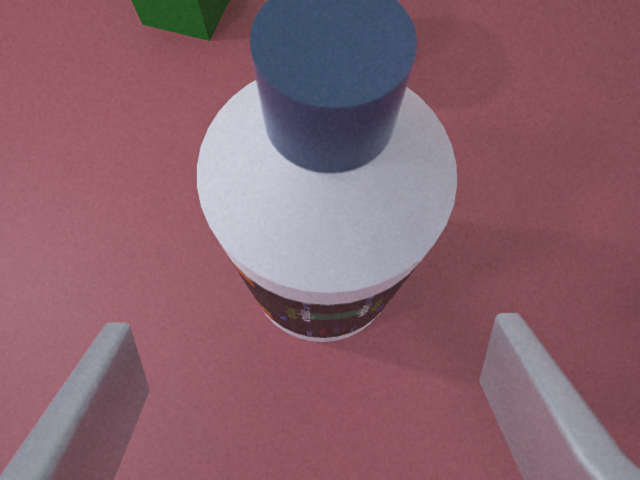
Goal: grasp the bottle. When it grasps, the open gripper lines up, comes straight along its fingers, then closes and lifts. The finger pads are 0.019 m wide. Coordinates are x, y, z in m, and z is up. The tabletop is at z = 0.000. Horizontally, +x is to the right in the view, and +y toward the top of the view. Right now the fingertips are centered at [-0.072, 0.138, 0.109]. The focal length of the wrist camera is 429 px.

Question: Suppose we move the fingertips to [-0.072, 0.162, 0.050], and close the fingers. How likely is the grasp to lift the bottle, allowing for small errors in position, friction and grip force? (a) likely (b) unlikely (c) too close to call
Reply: c

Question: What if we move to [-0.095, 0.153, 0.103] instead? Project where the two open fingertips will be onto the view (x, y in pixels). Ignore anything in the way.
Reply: [58, 293] and [366, 285]

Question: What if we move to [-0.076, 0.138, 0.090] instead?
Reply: [155, 365] and [441, 358]

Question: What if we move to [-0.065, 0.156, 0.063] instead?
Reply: [228, 312] and [447, 307]
